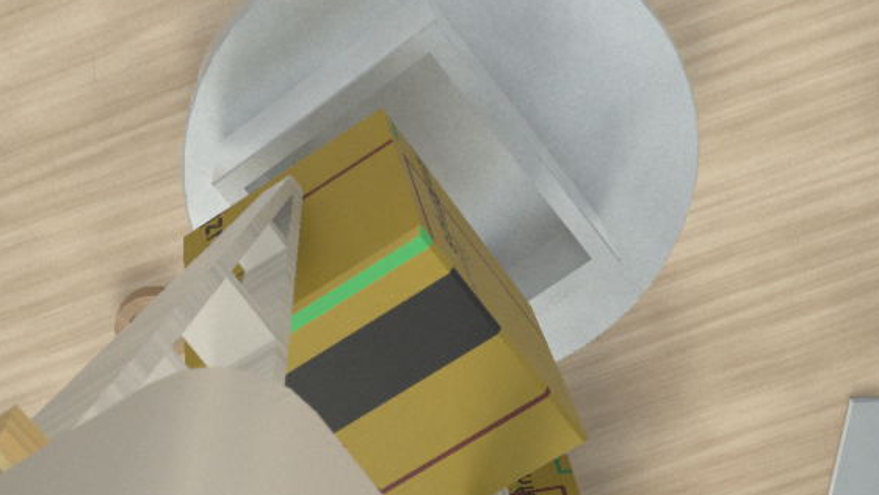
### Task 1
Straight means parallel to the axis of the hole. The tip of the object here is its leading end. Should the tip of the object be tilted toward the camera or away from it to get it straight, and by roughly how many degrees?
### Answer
Away from the camera, 6°
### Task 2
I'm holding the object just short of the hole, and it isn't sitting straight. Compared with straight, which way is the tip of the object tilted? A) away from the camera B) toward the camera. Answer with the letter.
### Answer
B
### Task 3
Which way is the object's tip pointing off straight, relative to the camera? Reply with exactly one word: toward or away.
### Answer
toward
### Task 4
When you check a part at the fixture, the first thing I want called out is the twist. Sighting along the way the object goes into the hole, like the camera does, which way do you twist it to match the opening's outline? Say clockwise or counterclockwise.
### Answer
counterclockwise
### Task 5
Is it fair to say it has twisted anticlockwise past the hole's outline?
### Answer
No
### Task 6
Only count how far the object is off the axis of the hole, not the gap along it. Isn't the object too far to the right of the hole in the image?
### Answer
No
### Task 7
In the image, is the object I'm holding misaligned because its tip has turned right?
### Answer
No
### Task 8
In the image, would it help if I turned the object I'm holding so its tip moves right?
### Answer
Yes
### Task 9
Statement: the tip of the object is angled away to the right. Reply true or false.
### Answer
false
